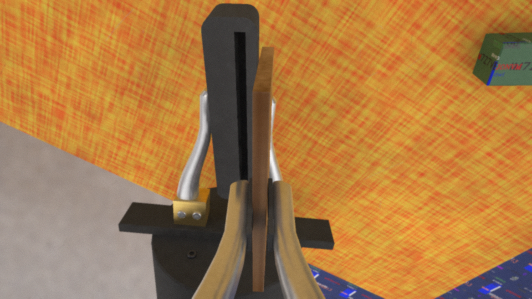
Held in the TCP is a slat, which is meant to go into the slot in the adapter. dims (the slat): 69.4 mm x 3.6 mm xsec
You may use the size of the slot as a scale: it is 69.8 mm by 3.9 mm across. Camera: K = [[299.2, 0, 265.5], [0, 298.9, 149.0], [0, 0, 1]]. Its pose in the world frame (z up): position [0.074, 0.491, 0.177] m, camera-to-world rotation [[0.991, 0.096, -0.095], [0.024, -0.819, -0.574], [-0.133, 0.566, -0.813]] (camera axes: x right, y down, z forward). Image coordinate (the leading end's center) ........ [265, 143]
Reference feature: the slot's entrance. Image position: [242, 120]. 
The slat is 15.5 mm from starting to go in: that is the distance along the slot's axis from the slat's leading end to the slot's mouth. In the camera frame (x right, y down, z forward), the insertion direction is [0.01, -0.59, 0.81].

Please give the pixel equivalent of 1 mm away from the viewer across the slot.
2.1
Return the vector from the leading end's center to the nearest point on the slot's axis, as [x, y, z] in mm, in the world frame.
[-9.7, 0.3, 1.2]
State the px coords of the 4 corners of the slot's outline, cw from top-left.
[233, 31], [245, 32], [248, 184], [239, 184]
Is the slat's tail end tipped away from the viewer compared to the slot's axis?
no
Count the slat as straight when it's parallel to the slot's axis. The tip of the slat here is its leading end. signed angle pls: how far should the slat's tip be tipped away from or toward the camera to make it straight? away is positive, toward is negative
-3°
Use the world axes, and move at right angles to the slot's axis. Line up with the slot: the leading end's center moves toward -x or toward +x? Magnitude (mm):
9.7 mm -x
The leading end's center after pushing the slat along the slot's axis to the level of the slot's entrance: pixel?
[266, 122]
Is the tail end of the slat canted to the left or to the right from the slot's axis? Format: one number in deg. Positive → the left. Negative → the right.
+2
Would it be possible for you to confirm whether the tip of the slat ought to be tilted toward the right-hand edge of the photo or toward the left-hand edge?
It ought to be tilted toward the left-hand edge.
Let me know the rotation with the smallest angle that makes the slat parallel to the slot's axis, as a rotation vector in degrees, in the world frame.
[3, 2, 0]
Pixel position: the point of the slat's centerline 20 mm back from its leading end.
[262, 177]
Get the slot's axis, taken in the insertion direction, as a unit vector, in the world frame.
[-0.12, 0.02, -0.99]
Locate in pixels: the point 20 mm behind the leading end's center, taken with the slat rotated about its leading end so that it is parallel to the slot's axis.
[264, 180]
